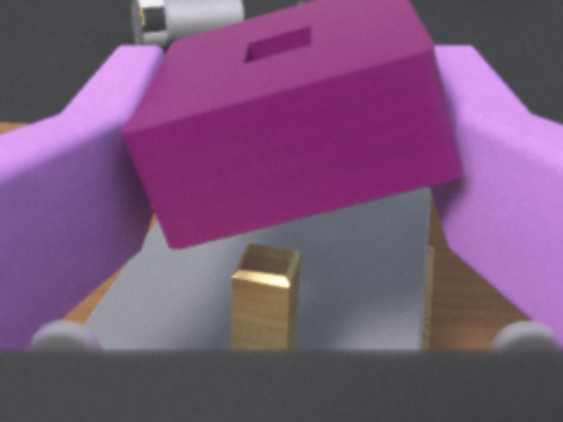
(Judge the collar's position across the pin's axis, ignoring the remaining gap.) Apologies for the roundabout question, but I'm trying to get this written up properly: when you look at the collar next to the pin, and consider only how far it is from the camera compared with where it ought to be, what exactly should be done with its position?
Move it closer to the camera
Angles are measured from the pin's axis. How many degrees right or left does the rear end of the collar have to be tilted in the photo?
19° right.
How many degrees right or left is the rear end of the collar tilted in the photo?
19° left.
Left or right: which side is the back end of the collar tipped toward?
Left
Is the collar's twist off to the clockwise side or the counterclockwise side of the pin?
counterclockwise
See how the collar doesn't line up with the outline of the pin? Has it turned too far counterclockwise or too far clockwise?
counterclockwise
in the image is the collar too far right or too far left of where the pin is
too far right
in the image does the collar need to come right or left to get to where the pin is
left
